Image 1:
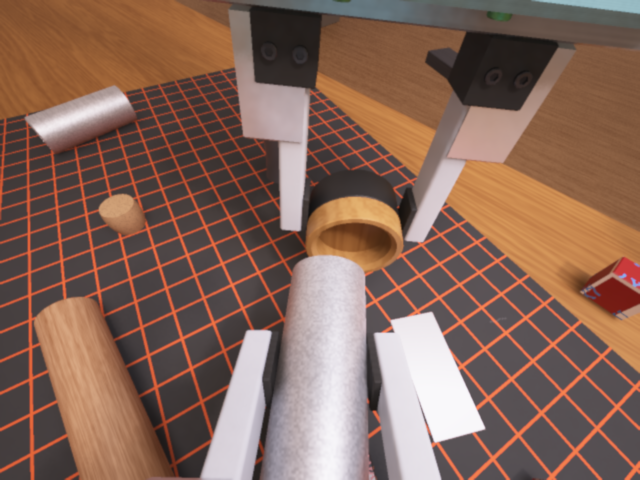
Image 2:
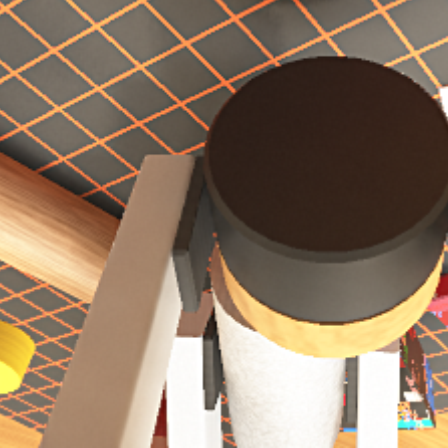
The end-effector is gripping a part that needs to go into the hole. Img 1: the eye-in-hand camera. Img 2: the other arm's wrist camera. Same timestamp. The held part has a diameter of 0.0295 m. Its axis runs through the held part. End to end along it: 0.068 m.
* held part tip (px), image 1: (328, 276)
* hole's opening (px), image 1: (353, 250)
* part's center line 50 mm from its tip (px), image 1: (318, 417)
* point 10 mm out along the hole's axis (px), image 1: (354, 270)
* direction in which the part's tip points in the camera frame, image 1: [0.08, -0.78, 0.62]
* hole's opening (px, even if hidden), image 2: (332, 239)
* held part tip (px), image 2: (283, 259)
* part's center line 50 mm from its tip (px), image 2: (286, 377)
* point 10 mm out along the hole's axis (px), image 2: (332, 268)
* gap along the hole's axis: 11.9 mm
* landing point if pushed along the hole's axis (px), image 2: (279, 224)
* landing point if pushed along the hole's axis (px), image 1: (329, 252)
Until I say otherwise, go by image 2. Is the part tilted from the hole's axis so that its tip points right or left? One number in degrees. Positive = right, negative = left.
2.1
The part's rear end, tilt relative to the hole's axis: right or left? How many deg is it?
left, 2.1°
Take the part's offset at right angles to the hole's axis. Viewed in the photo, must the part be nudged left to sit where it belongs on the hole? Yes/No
No
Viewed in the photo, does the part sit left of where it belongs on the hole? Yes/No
Yes
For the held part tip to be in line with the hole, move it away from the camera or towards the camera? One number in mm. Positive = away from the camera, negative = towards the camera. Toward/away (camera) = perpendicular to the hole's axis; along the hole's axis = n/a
-3.9
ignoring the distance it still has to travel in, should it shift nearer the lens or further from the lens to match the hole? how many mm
nearer the lens, 3.9 mm
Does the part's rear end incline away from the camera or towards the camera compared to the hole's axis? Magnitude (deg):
towards, 1.3°
